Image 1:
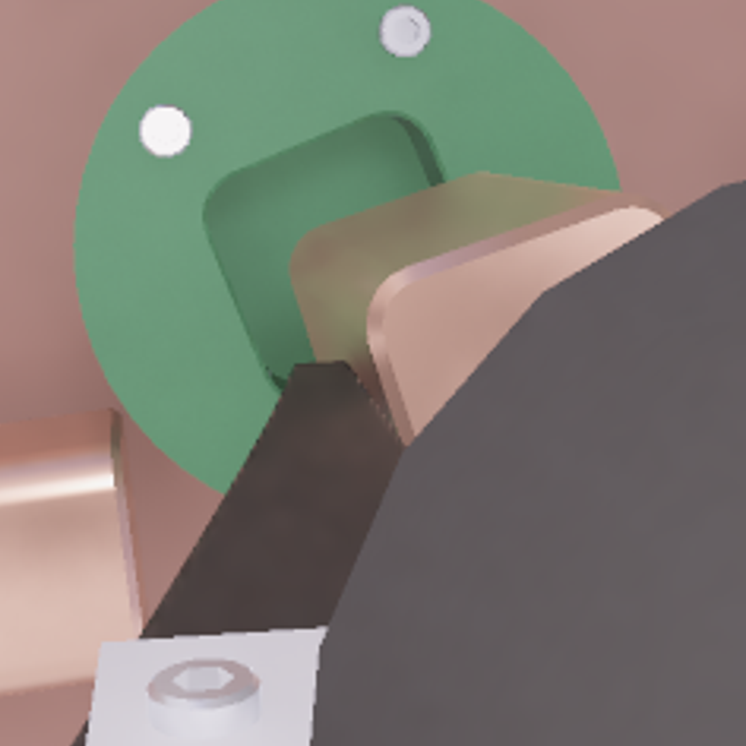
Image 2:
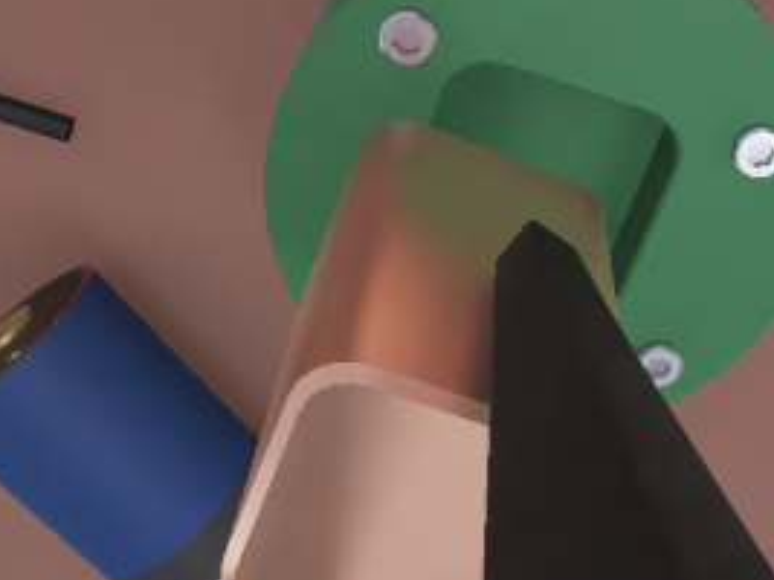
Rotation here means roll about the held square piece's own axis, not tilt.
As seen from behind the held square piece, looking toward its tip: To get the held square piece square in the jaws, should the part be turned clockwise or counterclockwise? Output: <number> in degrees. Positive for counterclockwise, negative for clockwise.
-15
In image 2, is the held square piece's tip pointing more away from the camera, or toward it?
away
